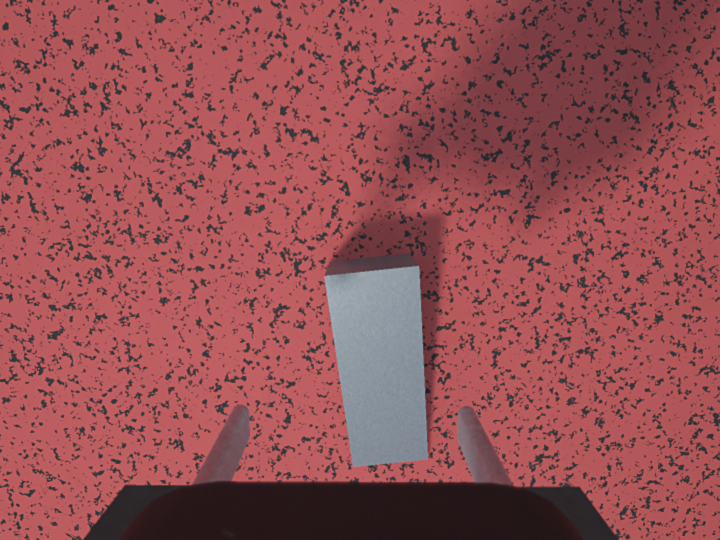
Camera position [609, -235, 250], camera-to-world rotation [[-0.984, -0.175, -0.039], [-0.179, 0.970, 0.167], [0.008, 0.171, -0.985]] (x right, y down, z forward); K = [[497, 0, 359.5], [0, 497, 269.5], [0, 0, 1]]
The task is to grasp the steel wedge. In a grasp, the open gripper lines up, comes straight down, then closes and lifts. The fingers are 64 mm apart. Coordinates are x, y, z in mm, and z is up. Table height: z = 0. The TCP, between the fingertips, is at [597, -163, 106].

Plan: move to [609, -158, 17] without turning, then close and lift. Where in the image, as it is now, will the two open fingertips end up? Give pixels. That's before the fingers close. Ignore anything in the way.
[263, 342] and [394, 343]

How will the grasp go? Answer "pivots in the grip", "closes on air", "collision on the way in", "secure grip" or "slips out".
collision on the way in
